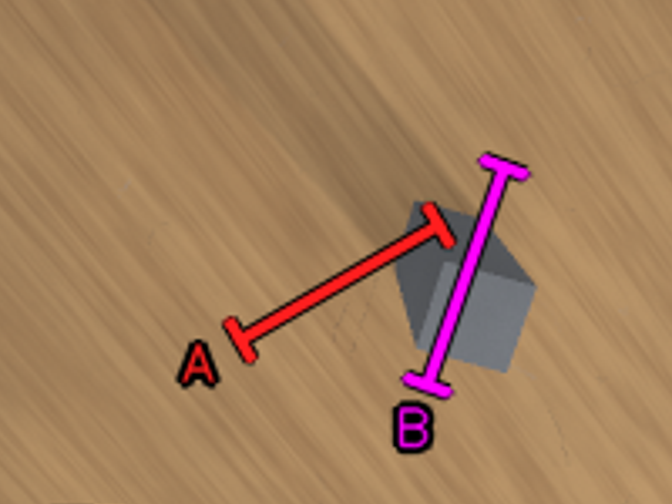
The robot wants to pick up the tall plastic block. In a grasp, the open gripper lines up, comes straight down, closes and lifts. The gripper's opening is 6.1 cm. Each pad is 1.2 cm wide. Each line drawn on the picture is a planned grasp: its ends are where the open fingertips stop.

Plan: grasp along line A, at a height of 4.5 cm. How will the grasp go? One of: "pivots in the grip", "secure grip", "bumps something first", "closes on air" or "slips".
bumps something first
